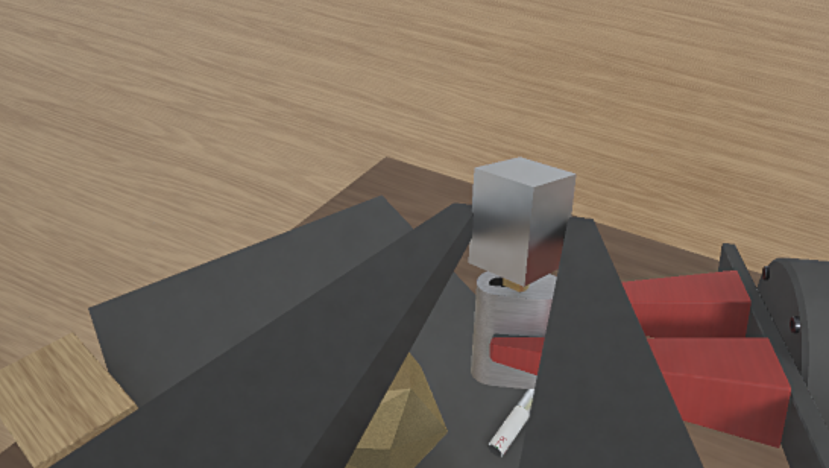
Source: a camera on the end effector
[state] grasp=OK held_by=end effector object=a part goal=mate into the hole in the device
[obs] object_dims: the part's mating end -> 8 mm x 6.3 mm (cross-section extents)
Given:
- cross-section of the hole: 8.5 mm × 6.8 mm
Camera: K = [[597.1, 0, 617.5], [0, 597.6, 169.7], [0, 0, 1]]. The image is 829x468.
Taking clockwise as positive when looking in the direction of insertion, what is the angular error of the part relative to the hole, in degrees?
31.6°
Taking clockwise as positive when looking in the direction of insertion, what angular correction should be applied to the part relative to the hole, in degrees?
-31.6°
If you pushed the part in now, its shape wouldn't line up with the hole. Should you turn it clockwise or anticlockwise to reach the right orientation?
Turn it anticlockwise.
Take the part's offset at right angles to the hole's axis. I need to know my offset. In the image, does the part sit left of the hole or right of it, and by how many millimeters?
Right of it, 4 mm
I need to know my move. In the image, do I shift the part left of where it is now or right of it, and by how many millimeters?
Left of it, 4 mm
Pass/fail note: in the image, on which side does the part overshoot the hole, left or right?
Right
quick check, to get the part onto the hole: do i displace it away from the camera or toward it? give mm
away from the camera, 6 mm
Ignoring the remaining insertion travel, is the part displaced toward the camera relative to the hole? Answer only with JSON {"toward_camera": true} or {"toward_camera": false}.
{"toward_camera": true}
